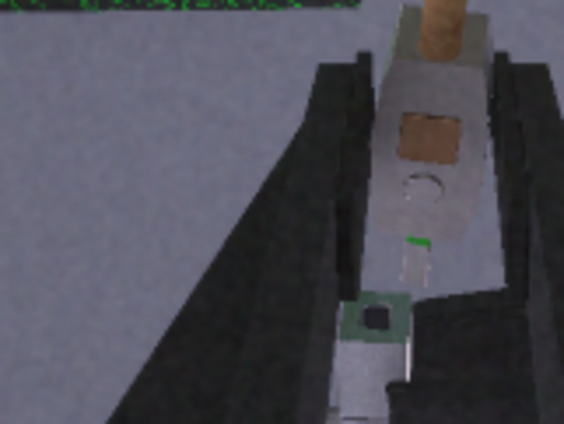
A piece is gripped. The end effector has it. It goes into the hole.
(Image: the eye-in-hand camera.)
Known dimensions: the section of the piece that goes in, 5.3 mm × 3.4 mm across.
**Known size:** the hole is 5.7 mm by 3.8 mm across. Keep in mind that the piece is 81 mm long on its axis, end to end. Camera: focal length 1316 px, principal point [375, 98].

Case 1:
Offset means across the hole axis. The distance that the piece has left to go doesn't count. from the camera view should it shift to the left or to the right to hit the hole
to the left
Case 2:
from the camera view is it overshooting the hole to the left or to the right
to the right
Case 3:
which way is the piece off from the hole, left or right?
right
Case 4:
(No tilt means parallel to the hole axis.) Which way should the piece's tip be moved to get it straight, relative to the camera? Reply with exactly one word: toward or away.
toward
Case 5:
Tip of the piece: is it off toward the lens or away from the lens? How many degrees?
Away from the lens, 12.1°
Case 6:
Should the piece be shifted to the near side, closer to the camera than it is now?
No
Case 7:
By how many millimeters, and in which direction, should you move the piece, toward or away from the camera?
1.5 mm away from the camera
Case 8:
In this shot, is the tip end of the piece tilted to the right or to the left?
It's tilted to the left.
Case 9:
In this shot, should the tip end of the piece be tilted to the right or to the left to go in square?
It should be tilted to the right.
